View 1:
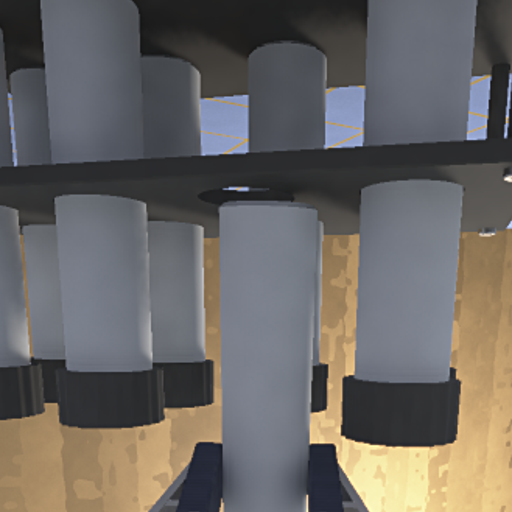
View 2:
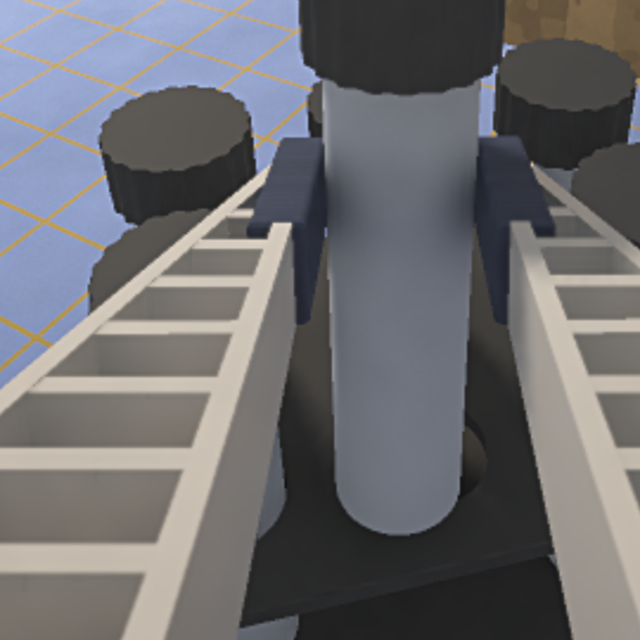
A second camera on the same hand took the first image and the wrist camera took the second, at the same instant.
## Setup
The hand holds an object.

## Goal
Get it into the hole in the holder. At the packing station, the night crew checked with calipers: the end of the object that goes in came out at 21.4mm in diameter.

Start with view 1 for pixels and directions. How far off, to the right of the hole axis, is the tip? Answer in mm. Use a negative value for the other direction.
5

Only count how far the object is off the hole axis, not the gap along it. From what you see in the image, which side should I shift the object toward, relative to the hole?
The left

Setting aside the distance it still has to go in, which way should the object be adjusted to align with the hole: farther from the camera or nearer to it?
Farther

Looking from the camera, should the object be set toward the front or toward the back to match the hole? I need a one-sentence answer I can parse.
It should be set toward the back.

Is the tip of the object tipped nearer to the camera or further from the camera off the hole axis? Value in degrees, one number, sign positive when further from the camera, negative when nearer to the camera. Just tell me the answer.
-6

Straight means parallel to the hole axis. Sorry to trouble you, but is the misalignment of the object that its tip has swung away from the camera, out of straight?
No

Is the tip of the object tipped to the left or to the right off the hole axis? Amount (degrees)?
0°

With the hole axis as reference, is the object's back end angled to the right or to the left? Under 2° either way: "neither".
neither
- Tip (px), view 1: [268, 204]
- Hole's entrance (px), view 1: [246, 198]
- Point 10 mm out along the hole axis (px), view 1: [246, 244]
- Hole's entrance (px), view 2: [427, 449]
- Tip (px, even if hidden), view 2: [397, 483]
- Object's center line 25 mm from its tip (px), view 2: [398, 375]
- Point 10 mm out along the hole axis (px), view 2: [428, 414]
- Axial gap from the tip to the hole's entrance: 3 mm
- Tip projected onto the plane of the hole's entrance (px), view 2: [398, 493]
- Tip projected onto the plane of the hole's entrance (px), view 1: [268, 190]
